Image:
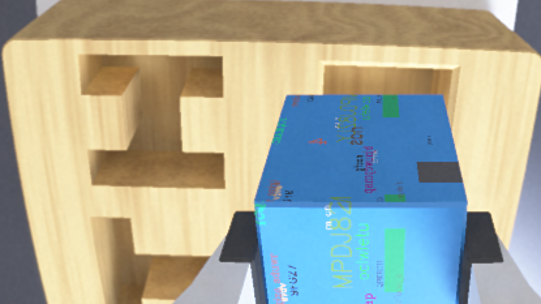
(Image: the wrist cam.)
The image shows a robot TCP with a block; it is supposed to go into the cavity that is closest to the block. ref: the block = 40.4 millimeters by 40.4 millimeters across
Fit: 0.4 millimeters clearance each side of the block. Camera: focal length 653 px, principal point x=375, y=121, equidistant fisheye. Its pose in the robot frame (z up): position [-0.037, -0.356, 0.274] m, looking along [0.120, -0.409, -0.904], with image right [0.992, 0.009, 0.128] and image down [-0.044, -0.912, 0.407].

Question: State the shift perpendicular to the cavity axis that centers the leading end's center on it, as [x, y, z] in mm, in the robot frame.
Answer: [10.4, -6.3, 0.0]
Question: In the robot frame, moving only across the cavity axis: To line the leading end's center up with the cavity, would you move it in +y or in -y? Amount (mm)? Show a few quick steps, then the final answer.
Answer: Move right ≈ 8.4 mm, along [0.97, 0.26, 0.00]
Move away from the camera ≈ 8.8 mm, along [0.26, -0.97, 0.00]
y: 8.4 × 0.26 + 8.8 × -0.97 = -6.4 mm
Answer: -y, 6.4 mm
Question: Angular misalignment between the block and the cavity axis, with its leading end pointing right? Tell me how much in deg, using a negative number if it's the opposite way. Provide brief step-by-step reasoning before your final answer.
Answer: Leading end at x=365, y=161
50 mm back along its center line: x=361, y=279
If it were straight, that would be at x=392, y=273
The difference has a component of 31.2 px left
At about 4.85 px/mm, that's 31.2 / 4.85 = 6.4 mm
Its rear end leans asin(6.4 / 50) = 7° that way, so its leading end points right
Answer: 7
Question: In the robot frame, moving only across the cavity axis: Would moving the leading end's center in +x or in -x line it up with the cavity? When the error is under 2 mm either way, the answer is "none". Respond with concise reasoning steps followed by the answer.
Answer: Move right ≈ 8.4 mm, along [0.97, 0.26, 0.00]
Move away from the camera ≈ 8.8 mm, along [0.26, -0.97, 0.00]
x: 8.4 × 0.97 + 8.8 × 0.26 = 10.4 mm
Answer: +x
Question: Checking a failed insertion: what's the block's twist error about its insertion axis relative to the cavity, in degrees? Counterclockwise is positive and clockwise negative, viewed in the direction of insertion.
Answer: 5°
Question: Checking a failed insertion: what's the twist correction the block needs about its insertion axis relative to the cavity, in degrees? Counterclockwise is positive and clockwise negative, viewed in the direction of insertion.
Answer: -5°
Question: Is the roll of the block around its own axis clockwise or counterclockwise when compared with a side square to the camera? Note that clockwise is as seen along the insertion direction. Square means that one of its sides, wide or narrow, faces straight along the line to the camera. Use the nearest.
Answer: Counterclockwise
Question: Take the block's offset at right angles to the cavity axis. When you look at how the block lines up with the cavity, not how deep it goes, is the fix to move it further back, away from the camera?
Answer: Yes
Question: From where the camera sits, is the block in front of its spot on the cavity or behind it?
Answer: in front
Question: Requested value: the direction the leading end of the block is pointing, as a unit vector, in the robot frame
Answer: [0.13, 0.02, -0.99]
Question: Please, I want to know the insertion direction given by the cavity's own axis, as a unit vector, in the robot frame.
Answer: [0.00, 0.00, -1.00]
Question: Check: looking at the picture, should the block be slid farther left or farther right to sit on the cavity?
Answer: Farther right
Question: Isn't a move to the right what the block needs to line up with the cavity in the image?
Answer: Yes
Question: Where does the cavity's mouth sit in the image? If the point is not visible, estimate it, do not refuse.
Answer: x=384, y=128
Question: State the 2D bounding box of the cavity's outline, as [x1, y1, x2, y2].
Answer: [318, 66, 454, 184]
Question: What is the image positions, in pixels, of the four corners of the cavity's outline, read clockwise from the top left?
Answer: x=324, y=66, x=454, y=71, x=438, y=184, x=318, y=183
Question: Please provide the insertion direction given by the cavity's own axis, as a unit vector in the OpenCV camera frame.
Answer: [-0.13, -0.41, 0.90]
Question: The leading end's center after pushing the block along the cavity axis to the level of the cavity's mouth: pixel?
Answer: x=352, y=112
